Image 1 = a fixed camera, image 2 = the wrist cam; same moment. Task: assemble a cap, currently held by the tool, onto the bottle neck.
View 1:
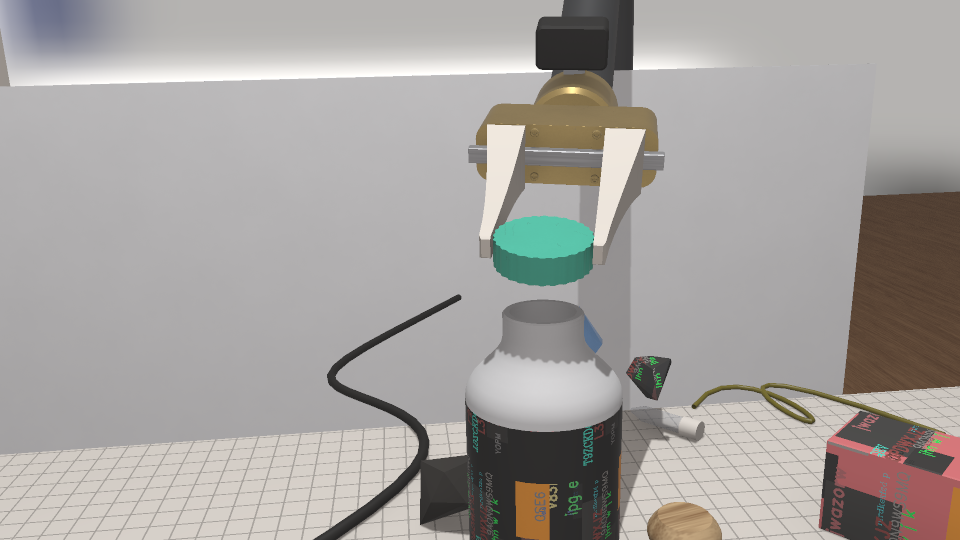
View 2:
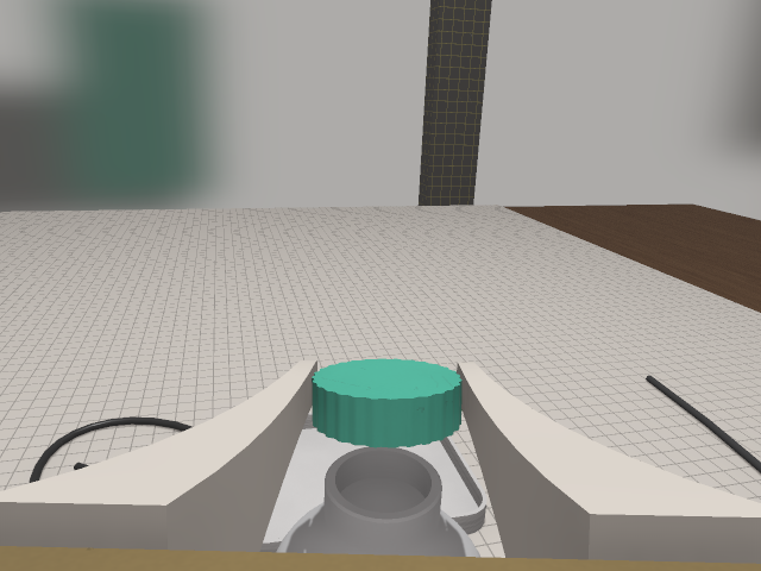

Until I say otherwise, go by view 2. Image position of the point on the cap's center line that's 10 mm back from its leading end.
[386, 385]

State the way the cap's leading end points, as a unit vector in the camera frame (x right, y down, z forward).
[0.00, 1.00, 0.09]

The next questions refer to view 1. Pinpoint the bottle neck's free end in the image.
[543, 311]

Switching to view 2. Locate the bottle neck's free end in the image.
[383, 479]

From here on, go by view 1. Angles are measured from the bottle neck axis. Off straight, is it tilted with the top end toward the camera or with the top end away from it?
Top toward

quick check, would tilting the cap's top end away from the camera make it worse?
no

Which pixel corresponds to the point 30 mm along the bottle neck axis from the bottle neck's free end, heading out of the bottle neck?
[542, 245]

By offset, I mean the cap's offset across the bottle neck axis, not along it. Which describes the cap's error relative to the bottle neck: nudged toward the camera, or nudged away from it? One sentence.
It's nudged away from the camera.

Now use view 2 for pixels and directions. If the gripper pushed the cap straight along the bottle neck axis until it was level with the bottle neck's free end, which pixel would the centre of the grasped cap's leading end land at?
[383, 481]

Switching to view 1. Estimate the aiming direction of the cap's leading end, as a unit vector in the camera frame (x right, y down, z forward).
[0.02, 0.89, 0.46]

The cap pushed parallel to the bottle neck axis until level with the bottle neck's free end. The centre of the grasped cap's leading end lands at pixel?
[543, 310]

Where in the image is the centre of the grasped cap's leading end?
[543, 262]

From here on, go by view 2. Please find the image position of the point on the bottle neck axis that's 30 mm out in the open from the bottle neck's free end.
[387, 392]

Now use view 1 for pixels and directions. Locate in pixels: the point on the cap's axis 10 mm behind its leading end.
[543, 241]

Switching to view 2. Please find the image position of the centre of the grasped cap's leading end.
[386, 418]

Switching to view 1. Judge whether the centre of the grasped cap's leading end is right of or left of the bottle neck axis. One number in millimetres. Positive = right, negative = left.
0.1
